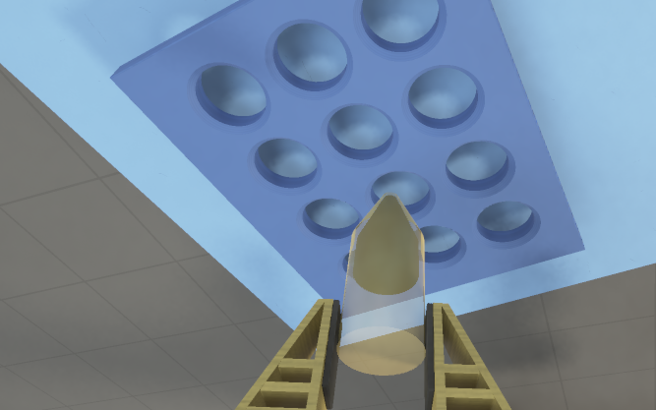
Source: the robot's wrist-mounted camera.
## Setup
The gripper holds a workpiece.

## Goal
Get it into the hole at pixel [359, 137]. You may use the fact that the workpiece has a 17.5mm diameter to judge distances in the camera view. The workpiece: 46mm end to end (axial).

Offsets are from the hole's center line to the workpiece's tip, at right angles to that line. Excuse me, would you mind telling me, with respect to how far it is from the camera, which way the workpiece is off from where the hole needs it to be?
Too near the camera
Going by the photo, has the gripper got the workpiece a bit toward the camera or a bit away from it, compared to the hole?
A bit toward the camera, 5.9 mm.
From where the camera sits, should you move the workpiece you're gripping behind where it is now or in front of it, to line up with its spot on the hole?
Behind
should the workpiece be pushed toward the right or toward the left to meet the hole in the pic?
toward the left
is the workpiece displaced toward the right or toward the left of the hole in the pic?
toward the right
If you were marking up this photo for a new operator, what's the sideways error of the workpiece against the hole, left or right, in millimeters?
Right, 10.6 mm
